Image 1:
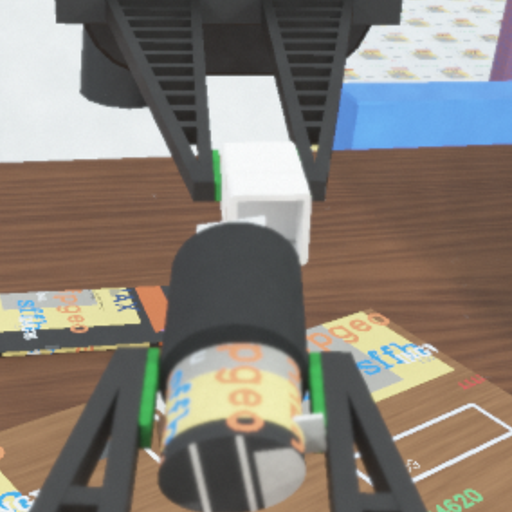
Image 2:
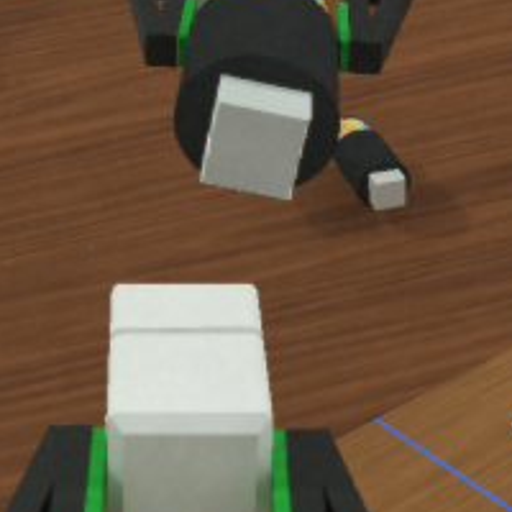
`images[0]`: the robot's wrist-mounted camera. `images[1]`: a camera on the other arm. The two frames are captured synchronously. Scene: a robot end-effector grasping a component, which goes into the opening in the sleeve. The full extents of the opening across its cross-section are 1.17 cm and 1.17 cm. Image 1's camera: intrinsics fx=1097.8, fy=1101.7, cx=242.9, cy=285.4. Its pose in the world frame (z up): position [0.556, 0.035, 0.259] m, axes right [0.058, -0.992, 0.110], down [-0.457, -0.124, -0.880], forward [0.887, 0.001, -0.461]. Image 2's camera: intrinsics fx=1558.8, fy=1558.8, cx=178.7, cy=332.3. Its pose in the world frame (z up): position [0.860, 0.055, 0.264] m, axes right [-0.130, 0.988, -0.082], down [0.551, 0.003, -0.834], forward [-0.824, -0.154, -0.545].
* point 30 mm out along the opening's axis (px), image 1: (291, 322)

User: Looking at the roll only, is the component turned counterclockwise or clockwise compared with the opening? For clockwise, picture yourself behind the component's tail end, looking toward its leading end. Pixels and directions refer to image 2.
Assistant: counterclockwise
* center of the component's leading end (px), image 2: (254, 151)
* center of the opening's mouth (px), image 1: (269, 230)
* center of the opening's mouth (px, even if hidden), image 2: (184, 346)
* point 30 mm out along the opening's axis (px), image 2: (178, 213)

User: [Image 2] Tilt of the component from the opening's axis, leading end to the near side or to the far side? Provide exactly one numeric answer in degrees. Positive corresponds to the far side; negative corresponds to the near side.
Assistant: -1
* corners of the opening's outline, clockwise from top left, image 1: (237, 201), (304, 200), (301, 258), (236, 260)
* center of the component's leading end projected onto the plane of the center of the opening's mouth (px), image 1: (224, 179)
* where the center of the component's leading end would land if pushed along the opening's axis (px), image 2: (269, 256)

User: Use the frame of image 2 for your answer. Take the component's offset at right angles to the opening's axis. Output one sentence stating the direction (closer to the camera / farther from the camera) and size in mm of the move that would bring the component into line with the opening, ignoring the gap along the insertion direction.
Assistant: Move it 9.2 mm farther from the camera.

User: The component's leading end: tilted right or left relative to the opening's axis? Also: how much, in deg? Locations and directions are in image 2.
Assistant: left, 5°

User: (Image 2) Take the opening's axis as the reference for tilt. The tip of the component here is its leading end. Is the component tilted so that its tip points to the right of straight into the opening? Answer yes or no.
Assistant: no
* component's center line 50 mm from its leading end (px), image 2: (267, 4)
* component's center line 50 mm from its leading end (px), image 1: (231, 462)
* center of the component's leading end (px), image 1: (236, 248)

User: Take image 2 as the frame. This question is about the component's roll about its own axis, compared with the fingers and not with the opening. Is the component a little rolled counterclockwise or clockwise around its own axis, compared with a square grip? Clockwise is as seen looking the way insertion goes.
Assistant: counterclockwise

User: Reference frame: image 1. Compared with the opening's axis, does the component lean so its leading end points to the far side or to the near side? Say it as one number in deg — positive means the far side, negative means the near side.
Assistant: +1

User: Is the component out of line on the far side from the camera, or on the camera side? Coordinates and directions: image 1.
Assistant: On the camera side, 11.5 mm.
